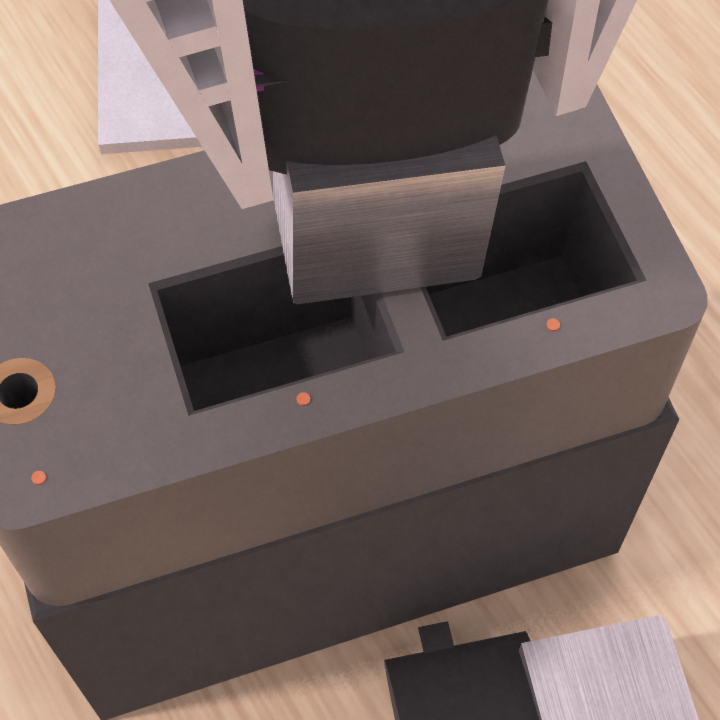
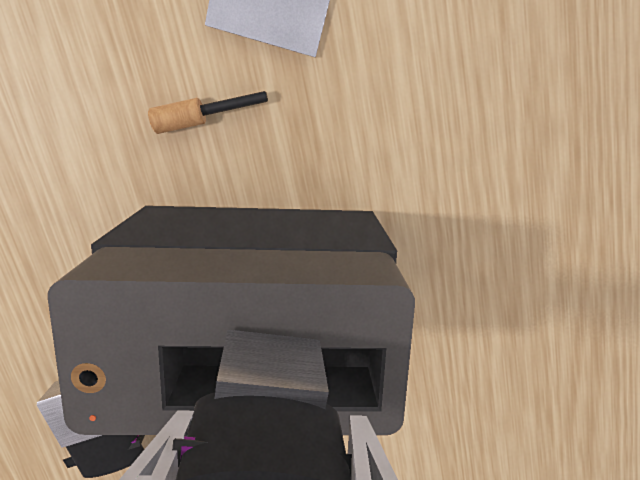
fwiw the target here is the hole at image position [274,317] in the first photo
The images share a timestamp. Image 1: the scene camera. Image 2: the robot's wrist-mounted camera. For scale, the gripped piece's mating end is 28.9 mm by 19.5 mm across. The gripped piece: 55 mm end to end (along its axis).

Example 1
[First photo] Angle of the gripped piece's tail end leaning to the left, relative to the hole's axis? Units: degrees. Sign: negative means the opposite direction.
-3
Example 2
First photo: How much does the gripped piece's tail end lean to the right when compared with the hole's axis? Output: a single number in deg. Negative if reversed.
+3
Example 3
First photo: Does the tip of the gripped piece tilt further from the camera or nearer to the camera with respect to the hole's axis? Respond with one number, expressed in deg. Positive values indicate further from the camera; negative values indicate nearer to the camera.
-1
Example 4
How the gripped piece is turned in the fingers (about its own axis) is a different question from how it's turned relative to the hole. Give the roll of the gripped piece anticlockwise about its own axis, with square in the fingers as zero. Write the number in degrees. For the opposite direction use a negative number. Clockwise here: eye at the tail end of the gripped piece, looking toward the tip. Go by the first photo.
-8
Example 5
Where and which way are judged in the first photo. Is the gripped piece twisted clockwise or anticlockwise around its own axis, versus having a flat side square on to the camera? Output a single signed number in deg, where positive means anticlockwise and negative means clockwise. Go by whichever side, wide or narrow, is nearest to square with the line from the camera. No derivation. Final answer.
+15
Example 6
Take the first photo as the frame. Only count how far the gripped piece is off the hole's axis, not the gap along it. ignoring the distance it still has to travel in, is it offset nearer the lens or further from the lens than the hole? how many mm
further from the lens, 12 mm
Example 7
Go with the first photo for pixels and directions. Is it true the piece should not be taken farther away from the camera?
Yes
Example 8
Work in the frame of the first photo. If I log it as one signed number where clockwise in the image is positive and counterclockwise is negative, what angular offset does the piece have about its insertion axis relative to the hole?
8°
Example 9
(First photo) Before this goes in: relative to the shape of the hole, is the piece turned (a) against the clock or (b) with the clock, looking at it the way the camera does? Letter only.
b
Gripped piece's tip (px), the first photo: (375, 241)
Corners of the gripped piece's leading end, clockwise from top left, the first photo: (278, 204), (448, 182), (474, 279), (297, 304)
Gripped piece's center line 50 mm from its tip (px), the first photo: (395, 14)
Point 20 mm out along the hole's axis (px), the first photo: (266, 244)
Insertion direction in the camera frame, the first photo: [0.00, 0.48, 0.88]
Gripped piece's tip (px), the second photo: (269, 360)
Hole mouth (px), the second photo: (212, 379)
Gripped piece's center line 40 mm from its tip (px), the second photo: (267, 447)
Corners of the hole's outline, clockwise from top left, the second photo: (161, 348), (260, 349), (260, 408), (165, 407)
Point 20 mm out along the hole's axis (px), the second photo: (200, 418)
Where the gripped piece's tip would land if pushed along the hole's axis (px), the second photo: (270, 359)
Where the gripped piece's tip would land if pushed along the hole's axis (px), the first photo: (375, 244)
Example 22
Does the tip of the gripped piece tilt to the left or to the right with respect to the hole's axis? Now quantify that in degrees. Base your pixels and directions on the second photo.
Left, 3 deg
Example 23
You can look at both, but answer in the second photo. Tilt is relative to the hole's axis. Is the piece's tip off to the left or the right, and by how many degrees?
The left, 3°
